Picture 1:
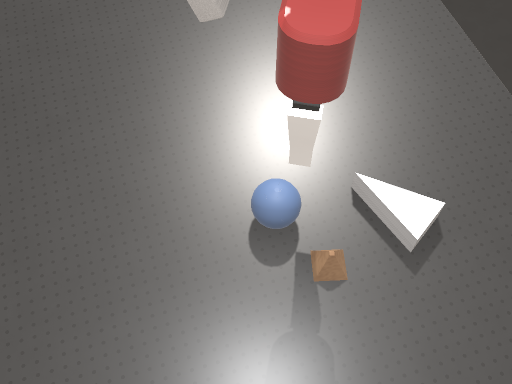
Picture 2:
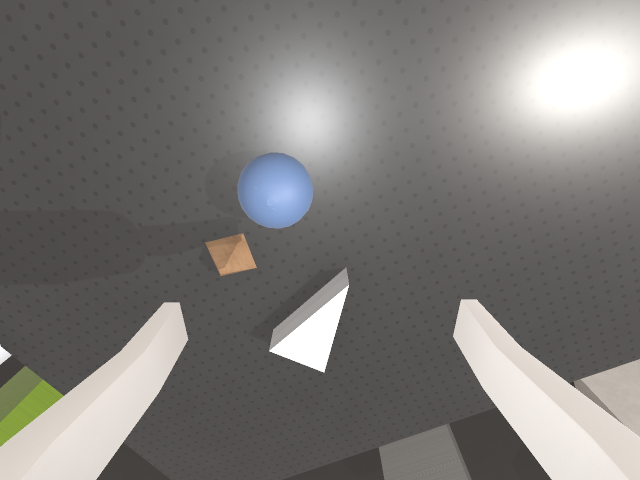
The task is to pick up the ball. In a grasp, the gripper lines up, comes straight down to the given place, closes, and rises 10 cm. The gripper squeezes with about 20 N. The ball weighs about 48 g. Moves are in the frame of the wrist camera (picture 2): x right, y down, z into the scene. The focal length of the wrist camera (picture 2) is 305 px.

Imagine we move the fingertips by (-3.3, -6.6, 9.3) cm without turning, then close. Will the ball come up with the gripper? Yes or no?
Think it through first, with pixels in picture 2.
Open fingertips: (195, 193) and (350, 191)
Their height above the table: 3.1 cm
Way in: clear.
The fingers overlap it by 2.2 cm from their tips.
Width at the pads: 5.1 cm
Once gripped, the pads press on it about 10° from head-on.
Weight: about 48 g
Center of mass: (275, 191), 0.0 cm horizontally from the middle of where it's gripped
The pads can hold that.
Answer: Yes

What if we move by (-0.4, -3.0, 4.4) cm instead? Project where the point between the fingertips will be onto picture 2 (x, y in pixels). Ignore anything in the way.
(312, 243)

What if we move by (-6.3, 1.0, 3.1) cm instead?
(193, 323)

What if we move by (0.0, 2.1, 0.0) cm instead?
(320, 372)

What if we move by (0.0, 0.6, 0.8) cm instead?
(320, 329)

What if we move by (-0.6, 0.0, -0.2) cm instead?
(305, 321)

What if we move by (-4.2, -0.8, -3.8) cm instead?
(169, 325)

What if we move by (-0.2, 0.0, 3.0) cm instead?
(316, 304)

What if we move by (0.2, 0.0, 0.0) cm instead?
(326, 320)
